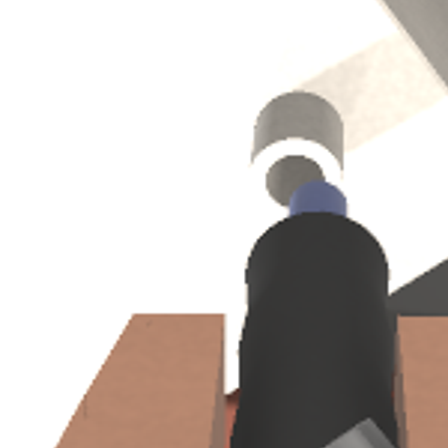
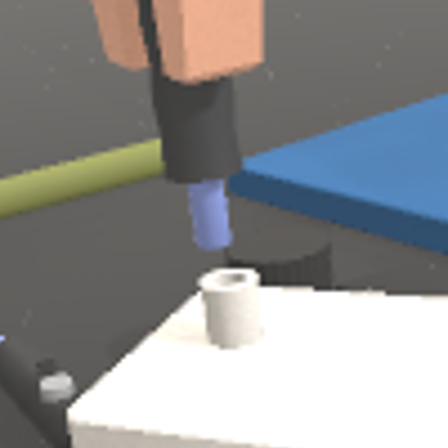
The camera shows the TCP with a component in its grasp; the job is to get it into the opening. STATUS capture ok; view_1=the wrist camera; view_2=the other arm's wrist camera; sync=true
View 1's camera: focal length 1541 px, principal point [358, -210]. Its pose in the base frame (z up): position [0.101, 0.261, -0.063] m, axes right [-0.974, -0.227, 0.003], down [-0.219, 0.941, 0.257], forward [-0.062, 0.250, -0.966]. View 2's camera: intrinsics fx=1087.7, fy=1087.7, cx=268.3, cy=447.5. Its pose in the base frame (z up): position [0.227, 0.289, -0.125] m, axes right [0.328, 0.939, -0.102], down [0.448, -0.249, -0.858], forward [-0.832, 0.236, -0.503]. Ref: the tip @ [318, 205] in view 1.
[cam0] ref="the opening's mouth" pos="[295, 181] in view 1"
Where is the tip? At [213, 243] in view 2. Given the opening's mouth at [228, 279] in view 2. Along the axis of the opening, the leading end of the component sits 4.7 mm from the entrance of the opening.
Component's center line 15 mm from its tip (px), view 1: [316, 315]
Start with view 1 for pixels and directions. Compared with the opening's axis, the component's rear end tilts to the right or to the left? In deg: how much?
Right, 1 degree
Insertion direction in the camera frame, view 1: [0.00, -0.26, 0.97]
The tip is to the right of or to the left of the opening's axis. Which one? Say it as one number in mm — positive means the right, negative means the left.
2.0
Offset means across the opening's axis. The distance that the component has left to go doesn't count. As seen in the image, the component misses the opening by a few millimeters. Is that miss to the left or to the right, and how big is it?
To the right, 2.0 mm
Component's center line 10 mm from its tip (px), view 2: [203, 171]
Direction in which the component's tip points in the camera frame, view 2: [0.11, 0.86, 0.49]
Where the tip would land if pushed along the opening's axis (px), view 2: [218, 276]
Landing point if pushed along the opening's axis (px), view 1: [319, 176]
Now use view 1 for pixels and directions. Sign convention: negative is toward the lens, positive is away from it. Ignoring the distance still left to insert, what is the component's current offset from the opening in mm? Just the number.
-0.6
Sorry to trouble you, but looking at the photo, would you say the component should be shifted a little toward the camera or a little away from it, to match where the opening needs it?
away
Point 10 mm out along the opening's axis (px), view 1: [290, 247]
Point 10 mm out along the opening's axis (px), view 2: [219, 208]
